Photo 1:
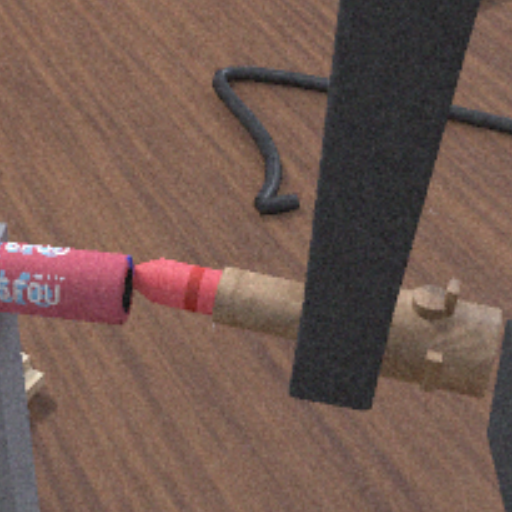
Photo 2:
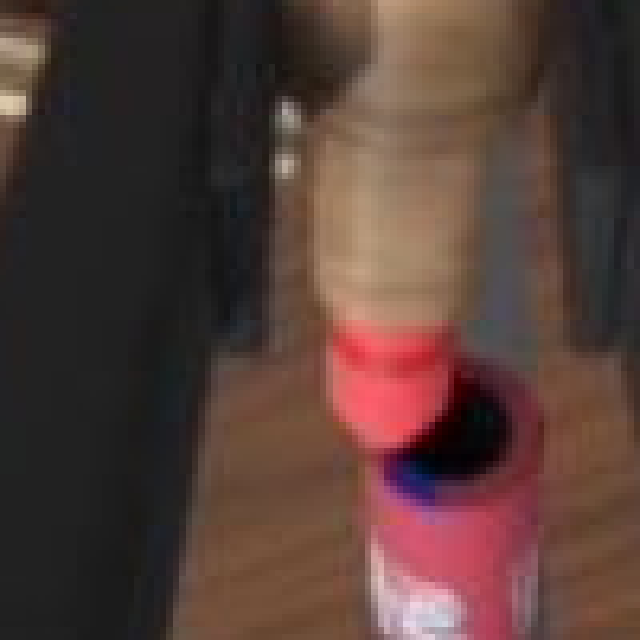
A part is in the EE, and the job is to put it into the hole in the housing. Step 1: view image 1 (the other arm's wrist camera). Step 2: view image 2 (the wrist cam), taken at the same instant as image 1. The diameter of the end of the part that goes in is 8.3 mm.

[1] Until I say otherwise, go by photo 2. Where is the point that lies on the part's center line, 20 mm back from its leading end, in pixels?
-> x=398, y=231
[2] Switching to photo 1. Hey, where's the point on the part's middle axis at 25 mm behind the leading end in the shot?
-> x=268, y=305
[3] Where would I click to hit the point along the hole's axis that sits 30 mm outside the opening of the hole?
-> x=293, y=308
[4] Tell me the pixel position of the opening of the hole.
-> x=127, y=290
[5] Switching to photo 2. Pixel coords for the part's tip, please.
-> x=386, y=424
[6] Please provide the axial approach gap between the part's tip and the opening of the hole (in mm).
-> 0.3 mm
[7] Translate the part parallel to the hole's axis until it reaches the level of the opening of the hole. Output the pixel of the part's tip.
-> x=386, y=426
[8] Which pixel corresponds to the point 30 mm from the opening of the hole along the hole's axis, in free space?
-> x=449, y=156
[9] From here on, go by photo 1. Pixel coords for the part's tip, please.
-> x=134, y=275
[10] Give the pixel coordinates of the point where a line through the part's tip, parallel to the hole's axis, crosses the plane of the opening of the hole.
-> x=133, y=275
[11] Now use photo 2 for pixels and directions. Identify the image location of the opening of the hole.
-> x=453, y=428
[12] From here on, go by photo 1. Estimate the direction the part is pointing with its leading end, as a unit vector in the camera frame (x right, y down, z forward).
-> [-0.97, -0.21, 0.11]
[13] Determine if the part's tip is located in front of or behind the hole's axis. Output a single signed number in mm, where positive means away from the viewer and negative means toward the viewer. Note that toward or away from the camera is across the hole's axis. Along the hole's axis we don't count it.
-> +3.8
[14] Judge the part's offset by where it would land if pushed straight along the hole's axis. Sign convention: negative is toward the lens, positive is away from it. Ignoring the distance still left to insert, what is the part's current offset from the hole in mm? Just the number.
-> 3.8
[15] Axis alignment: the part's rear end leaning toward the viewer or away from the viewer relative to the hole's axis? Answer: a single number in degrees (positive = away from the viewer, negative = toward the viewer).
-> 0.0
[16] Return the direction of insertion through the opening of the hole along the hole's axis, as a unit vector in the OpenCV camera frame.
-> [-0.99, -0.11, 0.11]
